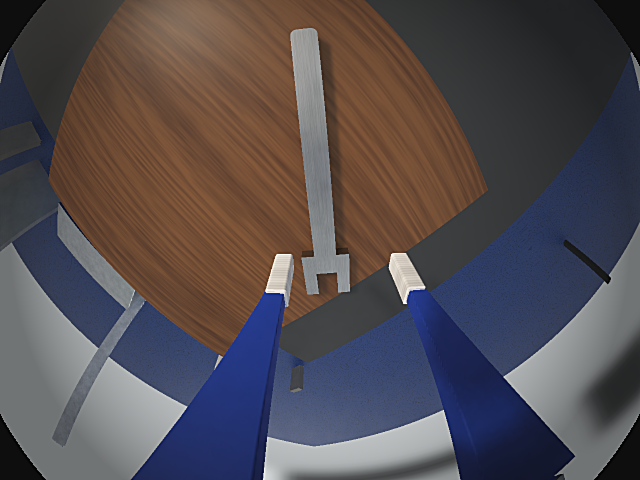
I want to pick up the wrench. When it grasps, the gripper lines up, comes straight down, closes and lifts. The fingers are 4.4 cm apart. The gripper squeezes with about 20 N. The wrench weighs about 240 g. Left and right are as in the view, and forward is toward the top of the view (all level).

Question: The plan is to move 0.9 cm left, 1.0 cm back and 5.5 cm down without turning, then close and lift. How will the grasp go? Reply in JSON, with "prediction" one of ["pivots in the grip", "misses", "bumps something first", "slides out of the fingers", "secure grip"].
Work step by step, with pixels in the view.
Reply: Open fingertips: [288, 228] and [353, 228]
Their height above the table: 0.5 cm
Way in: clear.
The fingers overlap it by 0.4 cm from their tips.
Width at the pads: 1.5 cm
Once gripped, the pads press on it head-on.
Weight: about 240 g
Center of mass: [319, 187], 2.8 cm horizontally from the middle of where it's gripped
The pads can hold that.
Answer: {"prediction": "secure grip"}

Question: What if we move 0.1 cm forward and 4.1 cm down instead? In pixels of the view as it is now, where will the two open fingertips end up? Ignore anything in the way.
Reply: [300, 221] and [372, 221]

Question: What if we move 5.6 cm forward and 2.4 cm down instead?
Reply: [294, 129] and [387, 132]

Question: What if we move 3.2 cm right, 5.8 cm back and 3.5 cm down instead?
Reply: [348, 300] and [405, 297]
